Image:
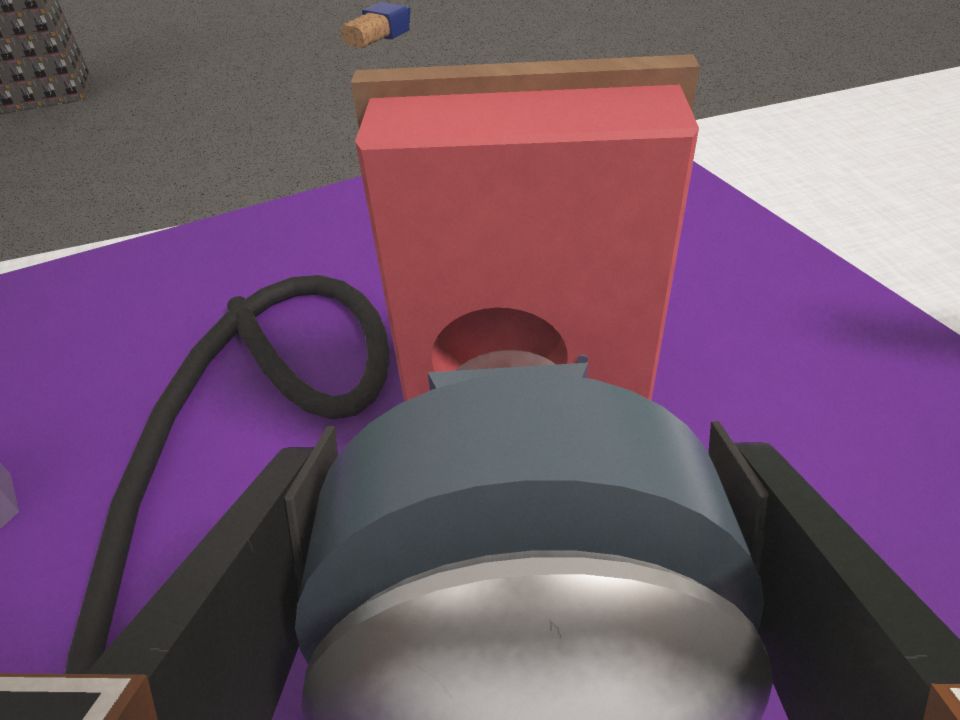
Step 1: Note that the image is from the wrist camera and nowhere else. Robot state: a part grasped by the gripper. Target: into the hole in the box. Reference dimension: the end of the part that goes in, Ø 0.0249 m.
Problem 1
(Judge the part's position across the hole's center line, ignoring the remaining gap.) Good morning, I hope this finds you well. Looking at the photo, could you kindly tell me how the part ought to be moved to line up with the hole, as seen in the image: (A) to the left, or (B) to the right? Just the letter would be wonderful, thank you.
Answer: A

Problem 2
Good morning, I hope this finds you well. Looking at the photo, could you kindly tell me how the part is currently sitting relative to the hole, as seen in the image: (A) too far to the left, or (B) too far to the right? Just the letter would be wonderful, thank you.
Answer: B

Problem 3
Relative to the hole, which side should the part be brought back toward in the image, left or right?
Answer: Left

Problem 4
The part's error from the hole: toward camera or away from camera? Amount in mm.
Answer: Toward camera, 1.4 mm.

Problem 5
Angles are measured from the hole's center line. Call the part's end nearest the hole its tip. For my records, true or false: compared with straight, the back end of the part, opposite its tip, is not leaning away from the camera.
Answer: True

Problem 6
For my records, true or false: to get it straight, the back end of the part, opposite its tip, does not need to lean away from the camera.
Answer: False

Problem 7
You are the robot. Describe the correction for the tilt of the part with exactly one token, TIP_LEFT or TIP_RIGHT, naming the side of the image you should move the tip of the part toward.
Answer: TIP_RIGHT

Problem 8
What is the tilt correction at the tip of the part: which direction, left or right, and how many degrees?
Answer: Right, 3°

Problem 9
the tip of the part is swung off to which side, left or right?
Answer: left
